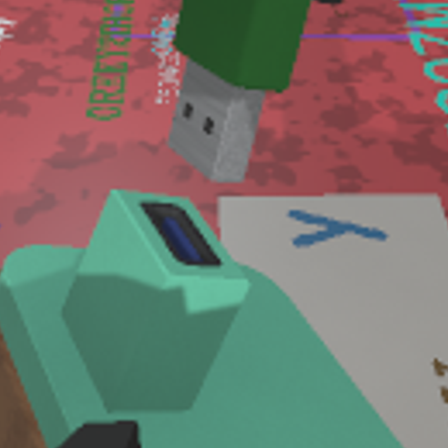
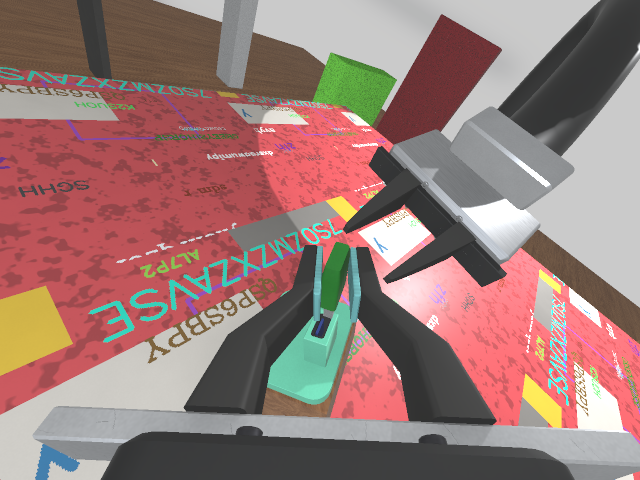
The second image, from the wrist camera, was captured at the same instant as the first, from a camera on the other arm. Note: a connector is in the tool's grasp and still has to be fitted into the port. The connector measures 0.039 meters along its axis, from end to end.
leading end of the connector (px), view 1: (203, 164)
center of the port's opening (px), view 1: (179, 233)
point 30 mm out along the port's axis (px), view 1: (271, 26)
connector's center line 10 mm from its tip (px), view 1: (223, 85)
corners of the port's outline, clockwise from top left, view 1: (146, 205), (177, 208), (215, 262), (182, 260)
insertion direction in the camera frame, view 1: [-0.40, 0.87, 0.30]
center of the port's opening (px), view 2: (321, 325)
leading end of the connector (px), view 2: (331, 306)
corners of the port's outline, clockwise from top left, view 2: (321, 314), (329, 317), (321, 337), (312, 334)
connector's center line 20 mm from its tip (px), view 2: (334, 284)
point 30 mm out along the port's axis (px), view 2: (322, 284)
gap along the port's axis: 12.2 mm
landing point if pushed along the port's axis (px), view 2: (330, 322)
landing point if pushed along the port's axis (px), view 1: (166, 247)
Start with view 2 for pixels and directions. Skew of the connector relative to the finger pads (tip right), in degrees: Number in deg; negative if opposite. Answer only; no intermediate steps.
-2
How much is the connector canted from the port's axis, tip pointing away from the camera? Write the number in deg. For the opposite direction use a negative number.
11
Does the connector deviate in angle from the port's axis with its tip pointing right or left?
left
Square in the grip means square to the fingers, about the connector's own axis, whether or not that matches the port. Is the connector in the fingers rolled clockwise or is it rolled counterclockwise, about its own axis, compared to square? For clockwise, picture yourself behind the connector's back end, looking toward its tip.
clockwise
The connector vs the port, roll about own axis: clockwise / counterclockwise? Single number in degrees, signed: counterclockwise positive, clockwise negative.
0
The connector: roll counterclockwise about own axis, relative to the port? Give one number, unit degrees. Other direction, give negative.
0
